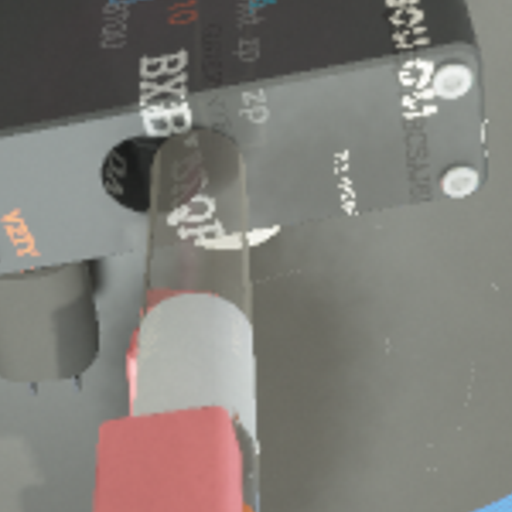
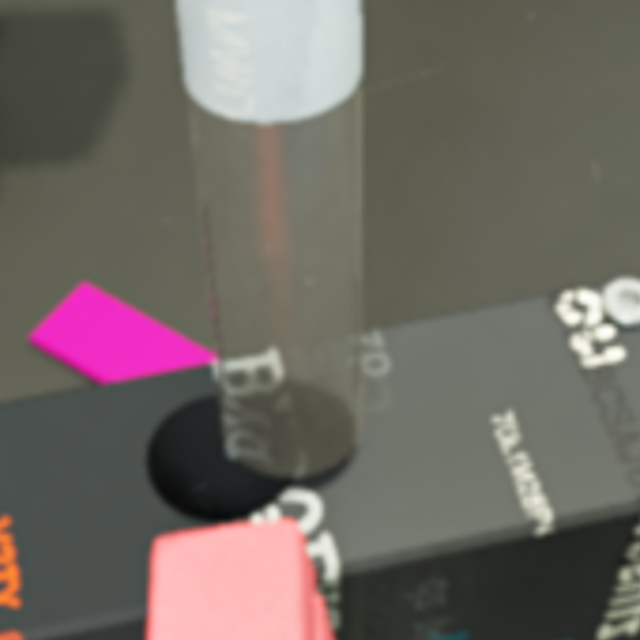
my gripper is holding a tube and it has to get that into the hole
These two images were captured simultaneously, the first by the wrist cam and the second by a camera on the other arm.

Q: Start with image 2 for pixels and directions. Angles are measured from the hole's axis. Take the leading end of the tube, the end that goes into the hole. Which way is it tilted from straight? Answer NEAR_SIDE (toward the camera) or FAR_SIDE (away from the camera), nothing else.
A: NEAR_SIDE
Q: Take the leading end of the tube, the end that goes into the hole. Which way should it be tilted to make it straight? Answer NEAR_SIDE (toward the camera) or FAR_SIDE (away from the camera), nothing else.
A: FAR_SIDE
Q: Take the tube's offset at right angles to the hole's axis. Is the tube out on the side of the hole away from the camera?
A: Yes
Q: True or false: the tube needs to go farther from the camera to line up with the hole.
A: False
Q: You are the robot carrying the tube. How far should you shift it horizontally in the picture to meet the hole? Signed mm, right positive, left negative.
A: -8.6 mm
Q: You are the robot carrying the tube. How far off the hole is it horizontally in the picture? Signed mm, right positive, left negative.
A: +8.6 mm
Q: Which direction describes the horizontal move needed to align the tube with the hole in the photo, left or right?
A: Left
